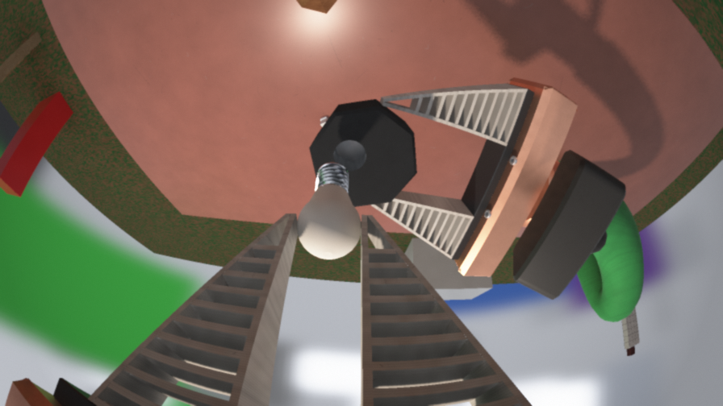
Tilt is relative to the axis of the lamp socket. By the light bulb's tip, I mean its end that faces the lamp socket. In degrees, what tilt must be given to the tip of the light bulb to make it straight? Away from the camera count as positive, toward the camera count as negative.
+19°
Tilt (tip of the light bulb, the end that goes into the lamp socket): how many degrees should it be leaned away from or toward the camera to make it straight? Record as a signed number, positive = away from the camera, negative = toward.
19°
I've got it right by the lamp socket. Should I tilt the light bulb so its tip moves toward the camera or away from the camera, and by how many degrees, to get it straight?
Tip away from the camera, 19°
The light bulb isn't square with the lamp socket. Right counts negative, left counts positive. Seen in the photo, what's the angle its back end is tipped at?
-5°
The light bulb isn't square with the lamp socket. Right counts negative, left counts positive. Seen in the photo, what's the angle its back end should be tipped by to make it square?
5°
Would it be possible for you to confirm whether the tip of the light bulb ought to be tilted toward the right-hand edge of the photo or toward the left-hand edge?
It ought to be tilted toward the right-hand edge.
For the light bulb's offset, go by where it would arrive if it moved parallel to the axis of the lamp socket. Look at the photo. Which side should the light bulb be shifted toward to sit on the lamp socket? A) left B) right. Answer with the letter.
B
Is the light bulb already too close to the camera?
No
